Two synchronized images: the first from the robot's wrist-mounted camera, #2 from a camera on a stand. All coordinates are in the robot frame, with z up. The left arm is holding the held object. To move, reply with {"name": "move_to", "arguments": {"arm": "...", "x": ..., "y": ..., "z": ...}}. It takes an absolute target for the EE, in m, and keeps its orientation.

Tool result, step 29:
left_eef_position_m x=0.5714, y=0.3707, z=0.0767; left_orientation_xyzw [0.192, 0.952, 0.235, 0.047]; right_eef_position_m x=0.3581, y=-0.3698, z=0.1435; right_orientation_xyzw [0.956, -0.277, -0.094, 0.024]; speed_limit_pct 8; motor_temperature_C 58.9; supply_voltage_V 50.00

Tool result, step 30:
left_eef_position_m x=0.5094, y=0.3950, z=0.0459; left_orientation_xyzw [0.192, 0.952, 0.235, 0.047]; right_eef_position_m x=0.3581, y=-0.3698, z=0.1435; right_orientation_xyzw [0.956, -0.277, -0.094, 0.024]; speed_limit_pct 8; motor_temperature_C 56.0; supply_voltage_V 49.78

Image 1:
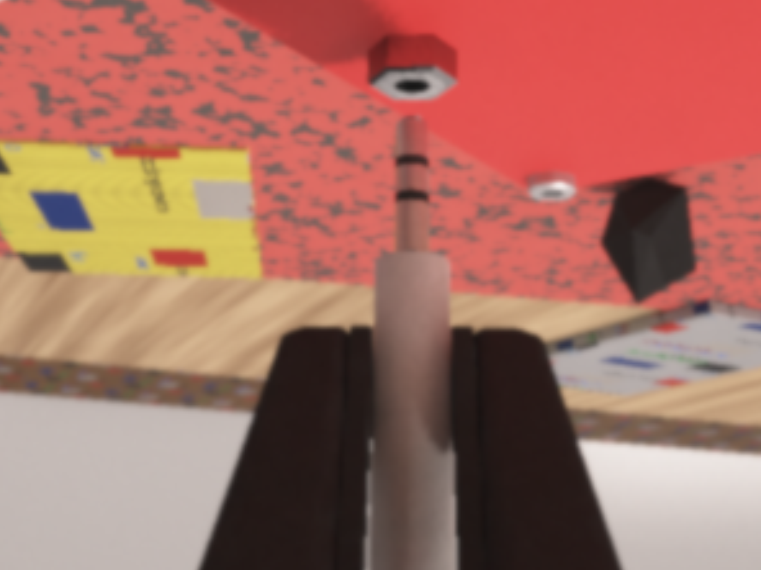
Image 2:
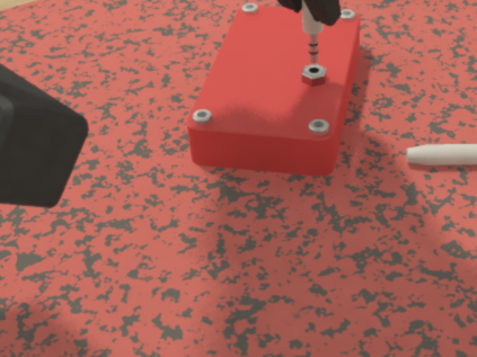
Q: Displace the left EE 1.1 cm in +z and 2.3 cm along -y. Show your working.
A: Now at x=0.5094, y=0.3950, z=0.0459
Move by x=0.0000, y=-0.0230, z=0.0110
x: 0.5094 + 0.0000 = 0.5094
y: 0.3950 - 0.0230 = 0.3720
z: 0.0459 + 0.0110 = 0.0569
Answer: {"name": "move_to", "arguments": {"arm": "left", "x": 0.5094, "y": 0.3720, "z": 0.0569}}
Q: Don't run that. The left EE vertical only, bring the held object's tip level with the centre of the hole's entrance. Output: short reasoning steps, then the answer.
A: Now at x=0.5094, y=0.3950, z=0.0459
Move by x=0.0000, y=0.0000, z=-0.0038
x: 0.5094 + 0.0000 = 0.5094
y: 0.3950 + 0.0000 = 0.3950
z: 0.0459 - 0.0038 = 0.0421
Answer: {"name": "move_to", "arguments": {"arm": "left", "x": 0.5094, "y": 0.3950, "z": 0.0421}}
